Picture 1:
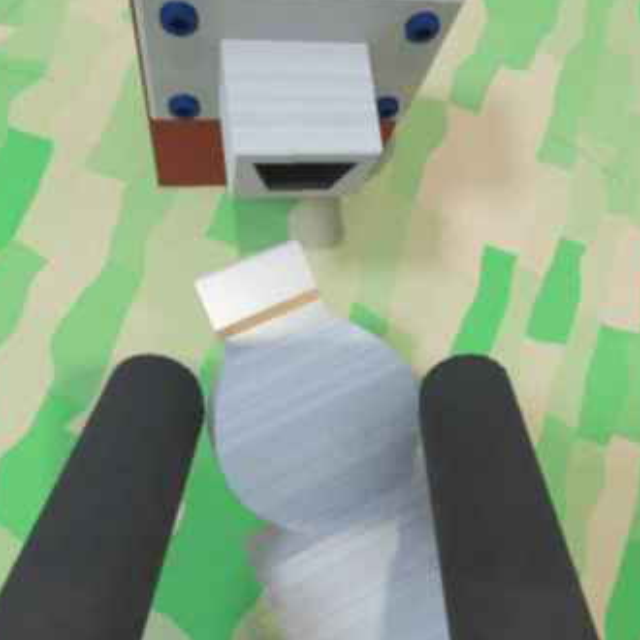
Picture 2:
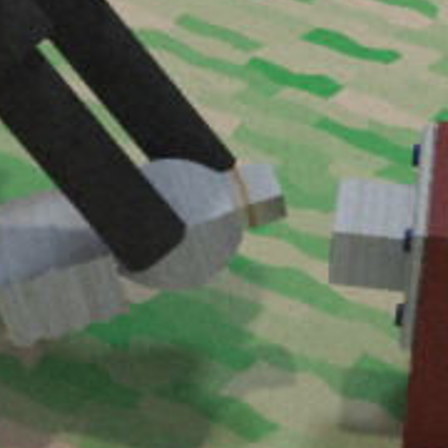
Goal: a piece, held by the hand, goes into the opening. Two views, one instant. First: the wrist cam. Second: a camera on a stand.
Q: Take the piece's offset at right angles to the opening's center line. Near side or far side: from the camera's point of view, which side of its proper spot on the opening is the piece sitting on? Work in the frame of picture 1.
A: Near side
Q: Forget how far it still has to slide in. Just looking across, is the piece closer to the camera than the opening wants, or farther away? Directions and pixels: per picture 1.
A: closer
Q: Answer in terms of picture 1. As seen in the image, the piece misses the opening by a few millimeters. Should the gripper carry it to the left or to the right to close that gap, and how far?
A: To the right, 10.4 mm
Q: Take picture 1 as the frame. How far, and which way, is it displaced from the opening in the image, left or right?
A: 10.4 mm left
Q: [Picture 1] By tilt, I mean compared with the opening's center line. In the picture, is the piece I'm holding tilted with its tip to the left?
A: Yes
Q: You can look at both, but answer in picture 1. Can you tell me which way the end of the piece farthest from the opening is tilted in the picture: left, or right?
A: Right
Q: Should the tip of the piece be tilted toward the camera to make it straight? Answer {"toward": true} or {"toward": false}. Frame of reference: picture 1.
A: {"toward": false}
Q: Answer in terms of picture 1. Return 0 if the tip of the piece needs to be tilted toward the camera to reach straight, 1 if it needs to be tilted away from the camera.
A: 1
